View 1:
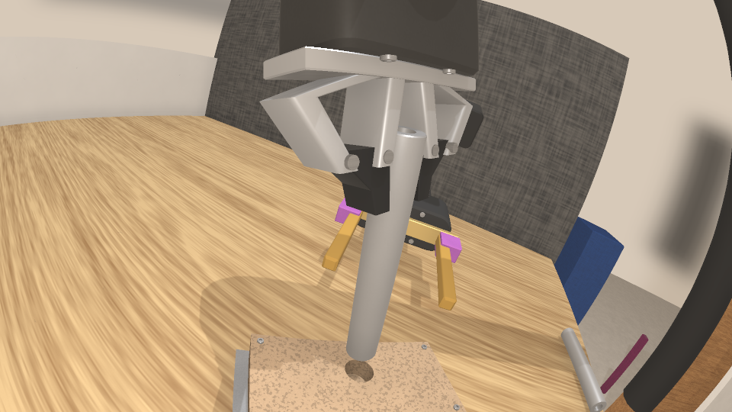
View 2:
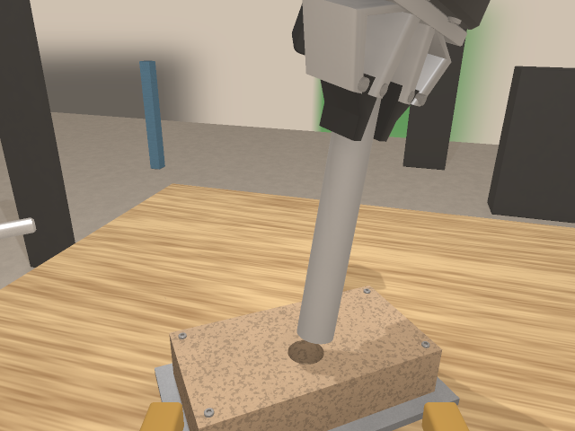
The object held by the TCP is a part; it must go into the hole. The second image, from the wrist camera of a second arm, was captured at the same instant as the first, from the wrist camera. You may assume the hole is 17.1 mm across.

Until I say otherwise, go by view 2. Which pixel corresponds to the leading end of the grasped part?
(315, 333)
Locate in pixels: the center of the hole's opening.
(305, 351)
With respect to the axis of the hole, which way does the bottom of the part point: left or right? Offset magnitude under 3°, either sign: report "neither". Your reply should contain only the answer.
left
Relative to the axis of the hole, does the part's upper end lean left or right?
right
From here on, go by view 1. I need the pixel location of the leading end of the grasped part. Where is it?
(361, 349)
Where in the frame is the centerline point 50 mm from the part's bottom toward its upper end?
(375, 282)
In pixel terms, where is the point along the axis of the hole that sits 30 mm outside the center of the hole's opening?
(375, 335)
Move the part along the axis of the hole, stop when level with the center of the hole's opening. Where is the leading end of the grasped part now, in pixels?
(354, 364)
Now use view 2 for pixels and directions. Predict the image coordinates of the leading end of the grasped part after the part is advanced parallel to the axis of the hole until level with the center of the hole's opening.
(314, 357)
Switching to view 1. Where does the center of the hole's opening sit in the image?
(359, 370)
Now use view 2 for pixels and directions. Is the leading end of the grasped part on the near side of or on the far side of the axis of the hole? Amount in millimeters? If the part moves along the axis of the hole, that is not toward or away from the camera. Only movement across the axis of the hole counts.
near side, 3.6 mm
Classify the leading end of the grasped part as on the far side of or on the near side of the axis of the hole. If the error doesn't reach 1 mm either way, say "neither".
near side
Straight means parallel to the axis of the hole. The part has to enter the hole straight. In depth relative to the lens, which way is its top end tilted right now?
Away from the lens
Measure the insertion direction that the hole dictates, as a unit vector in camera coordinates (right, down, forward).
[-0.02, 0.92, 0.39]
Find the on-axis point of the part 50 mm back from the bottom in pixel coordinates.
(334, 228)
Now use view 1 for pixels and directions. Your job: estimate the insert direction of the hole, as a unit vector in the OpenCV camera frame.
[-0.29, 0.90, 0.32]
